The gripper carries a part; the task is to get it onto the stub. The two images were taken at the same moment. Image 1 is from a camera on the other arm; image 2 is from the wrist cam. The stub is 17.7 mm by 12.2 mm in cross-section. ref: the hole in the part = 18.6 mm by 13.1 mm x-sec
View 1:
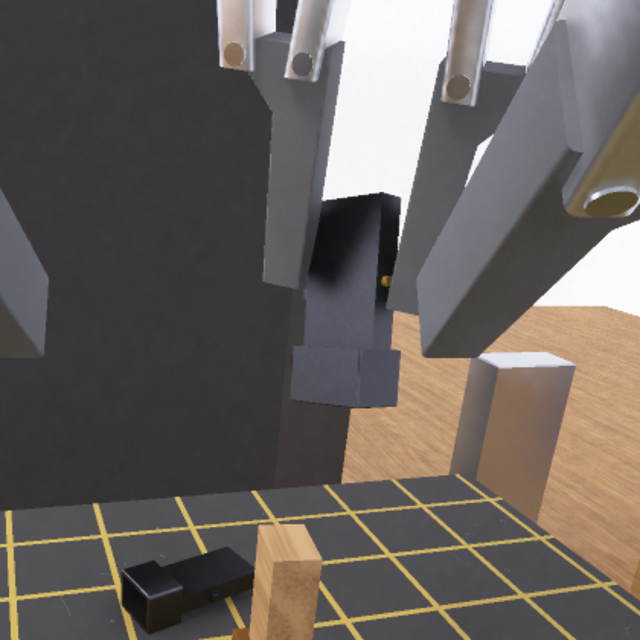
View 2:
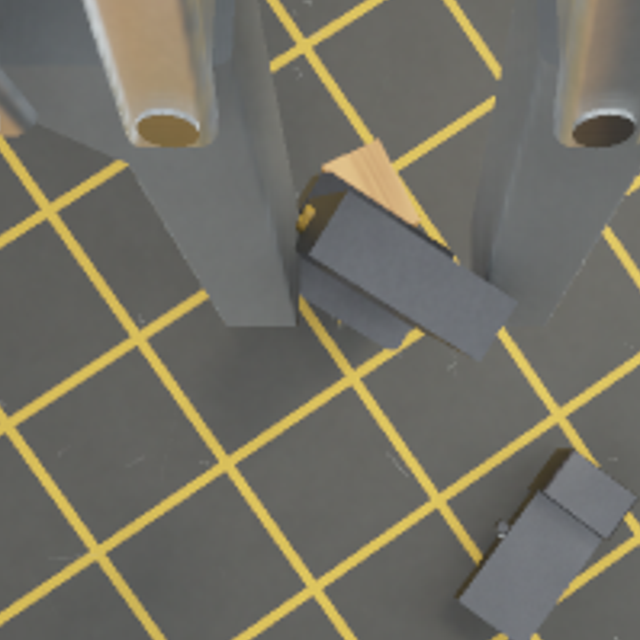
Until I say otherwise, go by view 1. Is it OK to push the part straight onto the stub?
Not yet. Tilt the part's rear end 3° to the right and 14° toward the viewer, pivoting on its bottom. Roll it 32° clockwise, as seen from its rear end. Shift the part 9 mm to the left and 18 mm toward the viewer. Then slide it straight on.

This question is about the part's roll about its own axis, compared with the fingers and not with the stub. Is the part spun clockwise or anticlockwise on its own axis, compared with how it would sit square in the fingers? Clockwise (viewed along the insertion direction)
Clockwise
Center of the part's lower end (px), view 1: (342, 403)
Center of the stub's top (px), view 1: (289, 541)
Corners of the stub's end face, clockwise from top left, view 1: (258, 525), (303, 523), (322, 559), (273, 561)
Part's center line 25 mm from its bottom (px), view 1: (348, 305)
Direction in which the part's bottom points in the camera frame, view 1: [-0.04, 0.99, 0.13]
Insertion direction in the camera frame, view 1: [-0.06, 0.92, 0.38]
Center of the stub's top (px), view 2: (371, 193)
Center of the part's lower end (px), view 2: (347, 259)
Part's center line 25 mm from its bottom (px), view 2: (374, 267)
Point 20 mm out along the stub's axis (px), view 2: (380, 161)
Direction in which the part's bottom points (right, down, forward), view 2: [-0.18, -0.22, 0.96]
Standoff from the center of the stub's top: 32 mm
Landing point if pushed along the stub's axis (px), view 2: (338, 292)
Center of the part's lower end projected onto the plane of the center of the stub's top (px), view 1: (328, 513)
